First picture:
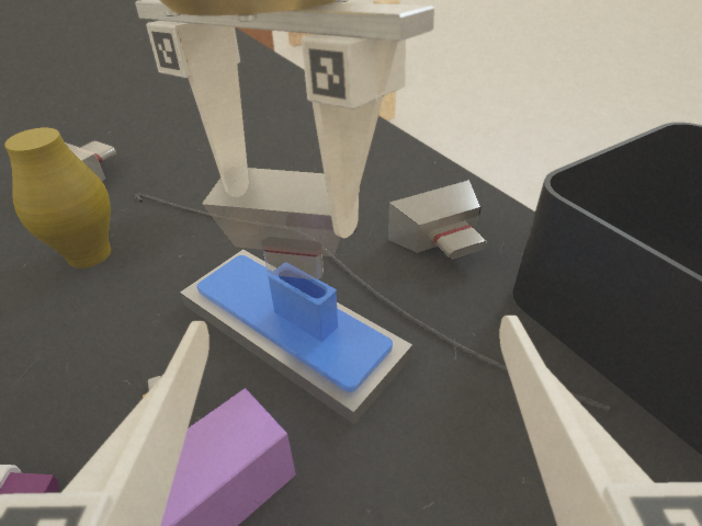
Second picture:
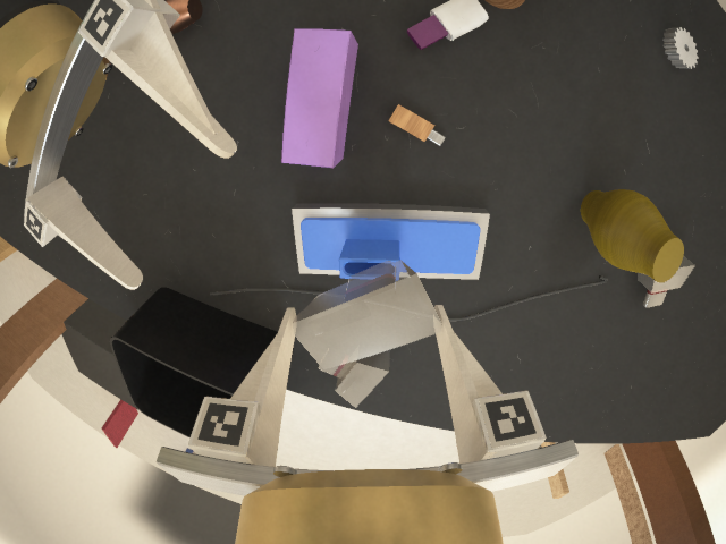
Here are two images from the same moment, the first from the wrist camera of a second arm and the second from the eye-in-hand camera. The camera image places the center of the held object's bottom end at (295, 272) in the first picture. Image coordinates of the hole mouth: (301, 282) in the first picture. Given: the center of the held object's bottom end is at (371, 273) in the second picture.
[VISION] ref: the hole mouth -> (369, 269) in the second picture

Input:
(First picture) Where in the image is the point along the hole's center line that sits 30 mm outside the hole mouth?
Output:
(294, 228)
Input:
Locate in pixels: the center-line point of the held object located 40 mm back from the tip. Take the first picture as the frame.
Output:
(285, 196)
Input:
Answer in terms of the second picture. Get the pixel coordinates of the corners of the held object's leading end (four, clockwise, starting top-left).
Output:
(348, 277), (390, 258), (396, 268), (354, 286)
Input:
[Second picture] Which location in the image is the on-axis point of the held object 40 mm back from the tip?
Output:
(364, 324)
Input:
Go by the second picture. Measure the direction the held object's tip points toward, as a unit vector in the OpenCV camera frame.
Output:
[0.09, -0.49, 0.86]
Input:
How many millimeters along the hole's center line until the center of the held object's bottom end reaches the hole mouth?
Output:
5.8 mm
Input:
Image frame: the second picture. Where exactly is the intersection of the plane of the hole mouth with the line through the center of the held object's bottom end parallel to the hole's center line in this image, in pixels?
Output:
(372, 267)
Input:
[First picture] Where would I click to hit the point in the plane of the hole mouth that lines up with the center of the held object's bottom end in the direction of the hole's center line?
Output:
(296, 282)
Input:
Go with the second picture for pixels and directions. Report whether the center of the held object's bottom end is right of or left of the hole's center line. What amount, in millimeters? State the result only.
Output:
Right, 1.5 mm
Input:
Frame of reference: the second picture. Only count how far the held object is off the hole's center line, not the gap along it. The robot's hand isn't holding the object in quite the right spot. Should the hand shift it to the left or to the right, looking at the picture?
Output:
It should shift it to the left.
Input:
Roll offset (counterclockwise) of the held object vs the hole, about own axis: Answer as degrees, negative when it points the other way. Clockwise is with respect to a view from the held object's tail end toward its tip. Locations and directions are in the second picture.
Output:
+28.0
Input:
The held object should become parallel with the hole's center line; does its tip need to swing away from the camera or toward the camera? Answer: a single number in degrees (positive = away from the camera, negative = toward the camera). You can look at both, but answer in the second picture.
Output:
0.0
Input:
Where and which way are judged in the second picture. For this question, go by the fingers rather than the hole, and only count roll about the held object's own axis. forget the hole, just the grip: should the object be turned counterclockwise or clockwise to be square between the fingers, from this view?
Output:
clockwise
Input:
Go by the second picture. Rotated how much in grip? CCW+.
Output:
+27.8°
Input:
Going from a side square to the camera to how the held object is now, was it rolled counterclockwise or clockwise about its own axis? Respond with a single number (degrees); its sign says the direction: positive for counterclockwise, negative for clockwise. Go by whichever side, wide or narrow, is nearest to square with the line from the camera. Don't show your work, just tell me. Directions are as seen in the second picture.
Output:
+34.8
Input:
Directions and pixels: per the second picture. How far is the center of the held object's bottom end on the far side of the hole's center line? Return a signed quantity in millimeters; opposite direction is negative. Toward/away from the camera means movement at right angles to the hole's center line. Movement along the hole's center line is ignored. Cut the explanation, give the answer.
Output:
-1.5
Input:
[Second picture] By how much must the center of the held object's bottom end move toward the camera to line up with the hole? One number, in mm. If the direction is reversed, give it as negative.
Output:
-1.5
